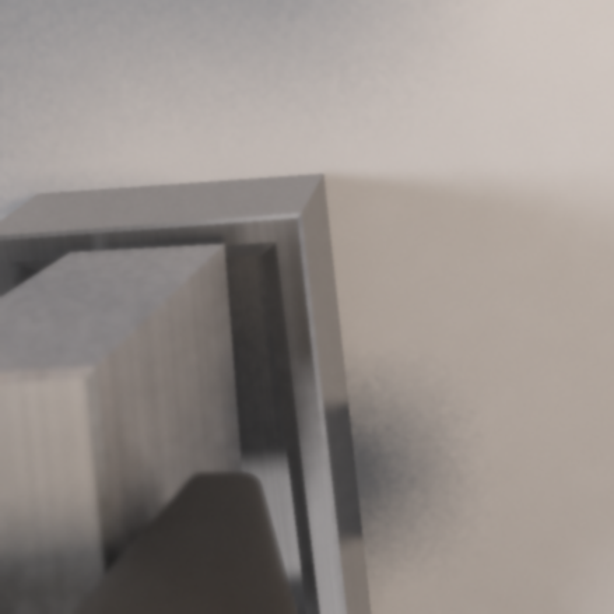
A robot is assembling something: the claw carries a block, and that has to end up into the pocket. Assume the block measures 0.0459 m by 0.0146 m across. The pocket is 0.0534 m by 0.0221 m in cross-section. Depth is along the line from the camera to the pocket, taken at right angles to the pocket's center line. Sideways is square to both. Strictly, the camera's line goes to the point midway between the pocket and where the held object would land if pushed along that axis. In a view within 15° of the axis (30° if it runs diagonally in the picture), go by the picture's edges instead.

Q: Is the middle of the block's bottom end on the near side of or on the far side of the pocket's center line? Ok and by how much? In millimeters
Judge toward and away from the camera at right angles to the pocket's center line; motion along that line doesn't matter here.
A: near side, 7 mm

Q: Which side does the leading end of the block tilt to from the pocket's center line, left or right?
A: right

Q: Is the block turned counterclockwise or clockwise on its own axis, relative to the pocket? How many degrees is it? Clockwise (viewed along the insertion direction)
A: clockwise, 1°

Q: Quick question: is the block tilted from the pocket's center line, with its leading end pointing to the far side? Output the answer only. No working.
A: yes
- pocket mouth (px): [181, 501]
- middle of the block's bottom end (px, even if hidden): [168, 463]
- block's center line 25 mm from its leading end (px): [76, 595]
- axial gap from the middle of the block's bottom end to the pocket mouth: 5 mm
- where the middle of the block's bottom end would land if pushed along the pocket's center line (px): [182, 439]
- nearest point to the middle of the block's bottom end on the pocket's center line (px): [168, 527]
